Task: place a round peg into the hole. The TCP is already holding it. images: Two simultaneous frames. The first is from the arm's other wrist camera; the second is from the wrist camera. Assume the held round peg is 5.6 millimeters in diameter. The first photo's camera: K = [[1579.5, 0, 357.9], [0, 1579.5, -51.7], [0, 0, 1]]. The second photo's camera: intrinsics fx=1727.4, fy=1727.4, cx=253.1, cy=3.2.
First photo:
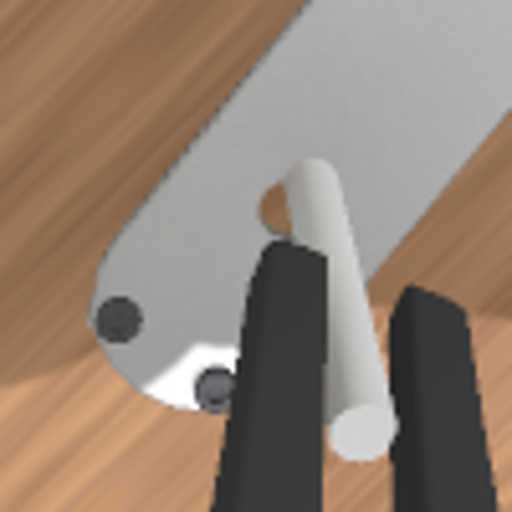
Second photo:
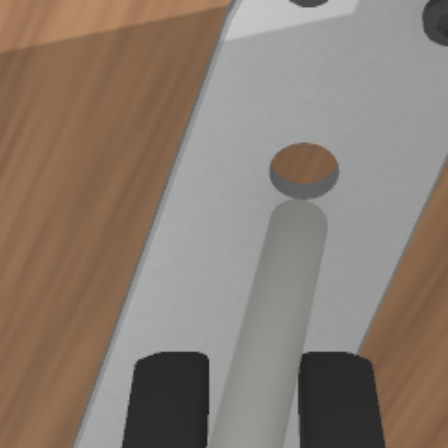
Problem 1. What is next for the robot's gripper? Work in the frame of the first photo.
Tilt the round peg's rear end 12.4° toward the camera, pivoting on its tip. Shift the round peg 2.6 mm left and 3.5 mm away from the camera. Then guide it straight in.
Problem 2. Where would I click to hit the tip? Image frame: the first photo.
(311, 181)
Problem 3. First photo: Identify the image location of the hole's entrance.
(290, 210)
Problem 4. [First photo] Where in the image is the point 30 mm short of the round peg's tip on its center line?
(348, 358)
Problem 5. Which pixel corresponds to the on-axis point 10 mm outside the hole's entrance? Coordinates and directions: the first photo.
(294, 243)
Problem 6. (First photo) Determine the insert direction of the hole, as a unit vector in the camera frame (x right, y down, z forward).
[-0.09, -0.17, 0.98]
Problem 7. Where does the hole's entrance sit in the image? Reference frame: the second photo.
(304, 171)
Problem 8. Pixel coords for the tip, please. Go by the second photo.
(298, 225)
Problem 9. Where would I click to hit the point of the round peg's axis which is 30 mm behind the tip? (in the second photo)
(254, 407)
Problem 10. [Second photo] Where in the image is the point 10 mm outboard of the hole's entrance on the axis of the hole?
(305, 239)
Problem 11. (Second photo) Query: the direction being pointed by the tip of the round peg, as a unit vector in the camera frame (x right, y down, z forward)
[0.14, -0.35, 0.93]
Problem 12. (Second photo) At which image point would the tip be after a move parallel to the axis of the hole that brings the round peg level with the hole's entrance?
(298, 208)
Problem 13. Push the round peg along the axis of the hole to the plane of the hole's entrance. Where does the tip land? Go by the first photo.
(309, 174)
